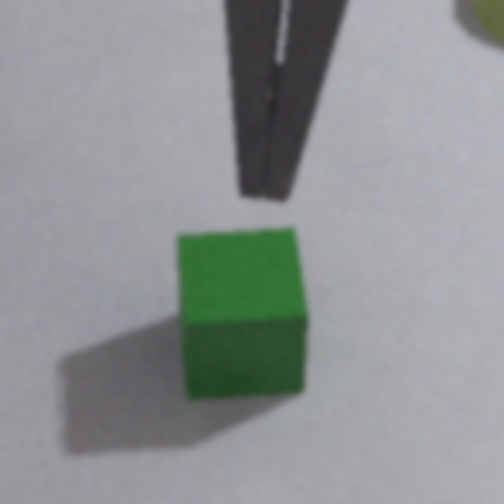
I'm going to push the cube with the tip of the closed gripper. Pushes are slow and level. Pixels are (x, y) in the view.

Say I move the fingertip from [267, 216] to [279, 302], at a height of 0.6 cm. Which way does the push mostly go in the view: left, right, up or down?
down

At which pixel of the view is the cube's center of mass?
[241, 314]

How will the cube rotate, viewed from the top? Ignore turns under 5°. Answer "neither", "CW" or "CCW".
CW
